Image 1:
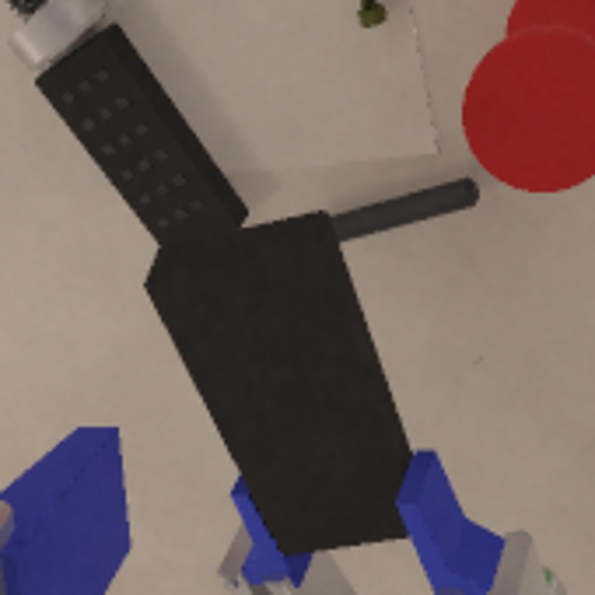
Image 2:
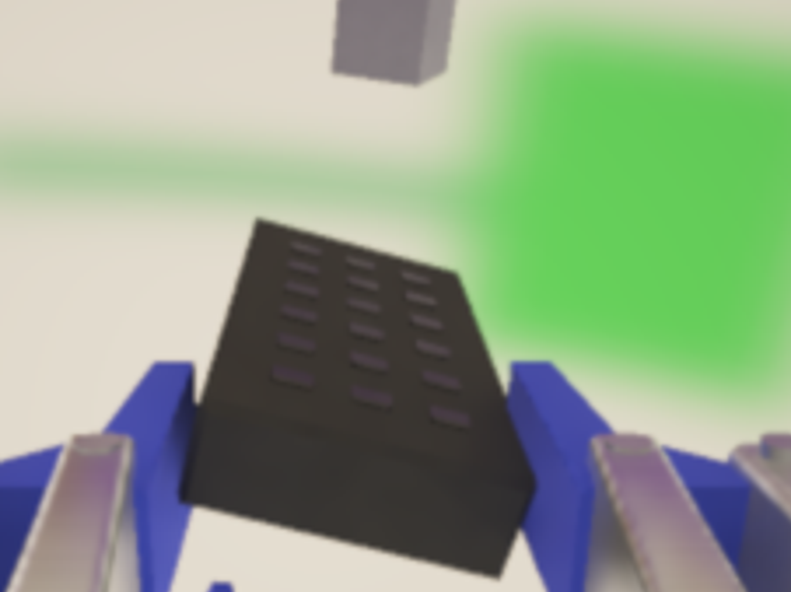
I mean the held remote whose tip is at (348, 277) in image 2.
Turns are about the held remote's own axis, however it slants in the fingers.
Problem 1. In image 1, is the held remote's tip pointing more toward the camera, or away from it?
Toward
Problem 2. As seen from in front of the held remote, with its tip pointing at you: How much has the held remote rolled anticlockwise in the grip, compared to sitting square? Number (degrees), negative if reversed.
15
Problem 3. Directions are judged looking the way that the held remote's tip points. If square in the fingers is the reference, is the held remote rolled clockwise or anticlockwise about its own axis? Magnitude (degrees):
15 degrees clockwise
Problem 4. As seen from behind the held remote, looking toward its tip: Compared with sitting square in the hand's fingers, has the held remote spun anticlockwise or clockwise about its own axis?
Clockwise
